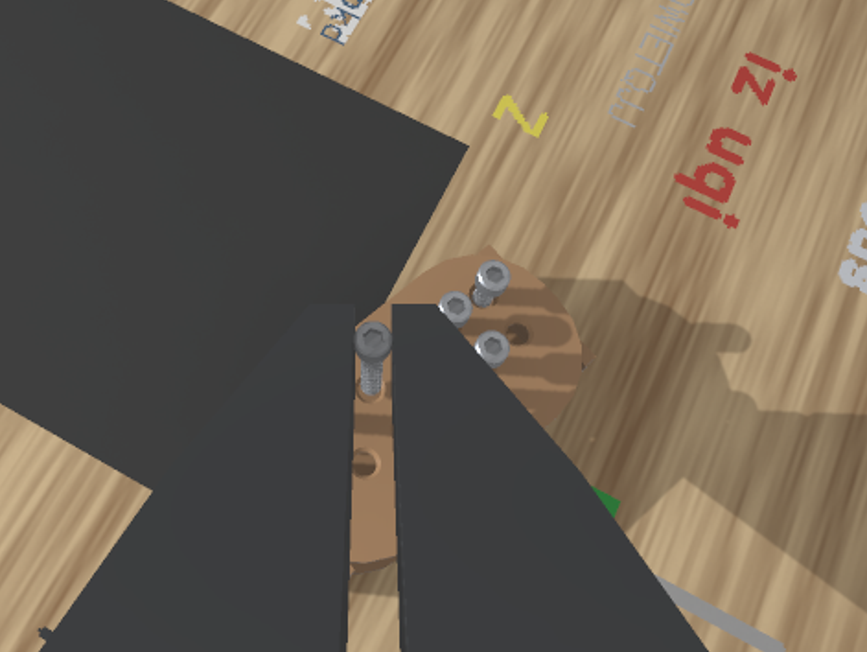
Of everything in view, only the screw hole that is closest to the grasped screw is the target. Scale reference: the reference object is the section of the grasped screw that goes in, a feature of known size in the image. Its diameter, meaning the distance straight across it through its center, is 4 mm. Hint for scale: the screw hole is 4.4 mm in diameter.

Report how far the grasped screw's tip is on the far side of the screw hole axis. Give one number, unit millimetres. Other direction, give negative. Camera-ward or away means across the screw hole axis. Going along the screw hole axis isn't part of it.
-0.1
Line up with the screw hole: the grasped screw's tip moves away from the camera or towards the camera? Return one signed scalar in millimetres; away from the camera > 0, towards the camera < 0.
0.1
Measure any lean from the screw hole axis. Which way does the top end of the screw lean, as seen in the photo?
Left
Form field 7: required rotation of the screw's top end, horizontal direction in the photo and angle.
Right, 4°
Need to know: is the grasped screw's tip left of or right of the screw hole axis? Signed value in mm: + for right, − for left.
-0.1
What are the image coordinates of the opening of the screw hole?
(370, 388)
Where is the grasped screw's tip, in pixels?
(370, 385)
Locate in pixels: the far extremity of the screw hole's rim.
(373, 377)
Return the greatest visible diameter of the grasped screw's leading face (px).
21 px
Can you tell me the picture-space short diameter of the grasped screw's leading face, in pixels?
20 px
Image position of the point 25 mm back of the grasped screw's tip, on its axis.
(372, 344)
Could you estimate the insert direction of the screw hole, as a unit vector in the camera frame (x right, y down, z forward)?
[-0.04, 0.43, 0.90]
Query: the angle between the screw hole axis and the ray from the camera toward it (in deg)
16°
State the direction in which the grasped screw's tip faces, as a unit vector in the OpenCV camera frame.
[0.04, 0.43, 0.90]
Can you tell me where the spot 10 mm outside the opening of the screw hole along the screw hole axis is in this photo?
(375, 373)
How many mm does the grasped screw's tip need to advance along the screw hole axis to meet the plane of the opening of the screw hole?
2.4 mm
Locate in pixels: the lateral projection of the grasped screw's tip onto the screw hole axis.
(371, 385)
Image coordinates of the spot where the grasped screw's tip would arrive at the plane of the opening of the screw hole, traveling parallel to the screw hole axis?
(369, 388)
